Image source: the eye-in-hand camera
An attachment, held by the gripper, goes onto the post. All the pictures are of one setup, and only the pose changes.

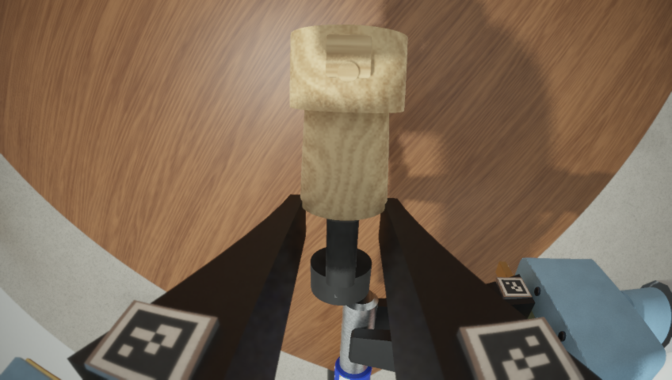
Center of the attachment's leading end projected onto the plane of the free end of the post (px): [339, 289]
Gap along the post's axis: 1.6 mm

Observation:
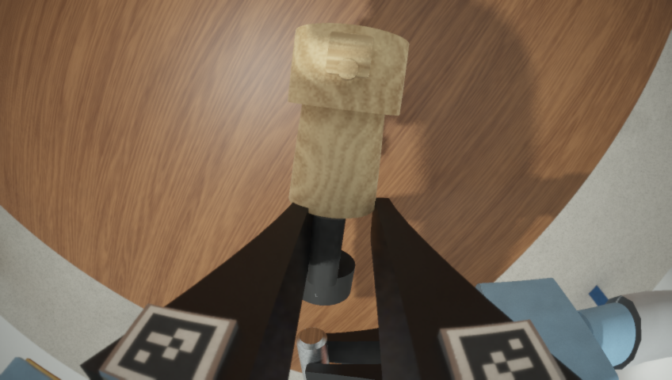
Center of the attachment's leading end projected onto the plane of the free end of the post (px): [325, 331]
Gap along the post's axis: 28.7 mm
